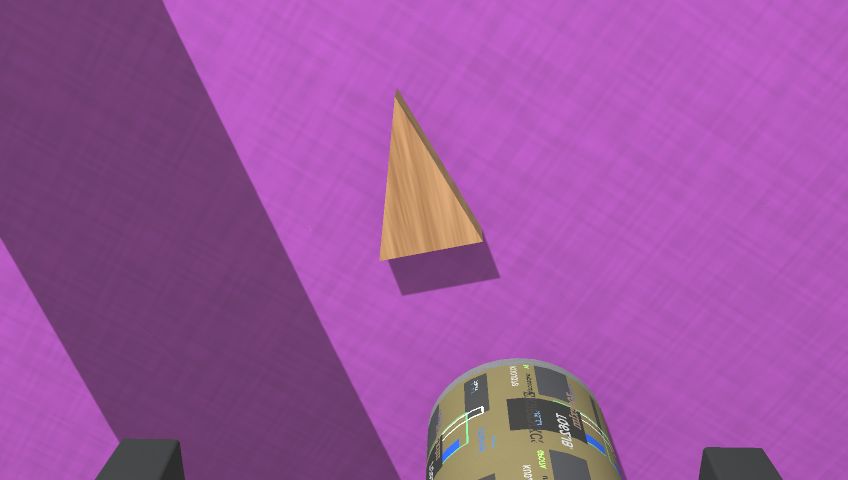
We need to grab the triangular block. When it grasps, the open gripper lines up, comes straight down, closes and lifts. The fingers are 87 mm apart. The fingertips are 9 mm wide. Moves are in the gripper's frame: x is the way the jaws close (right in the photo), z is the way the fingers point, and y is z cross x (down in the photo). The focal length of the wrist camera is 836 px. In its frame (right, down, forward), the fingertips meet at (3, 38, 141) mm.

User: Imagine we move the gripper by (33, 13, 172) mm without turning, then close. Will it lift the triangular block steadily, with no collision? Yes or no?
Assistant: No

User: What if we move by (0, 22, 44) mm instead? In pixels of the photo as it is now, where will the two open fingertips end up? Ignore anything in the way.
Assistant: (248, 416) and (633, 422)
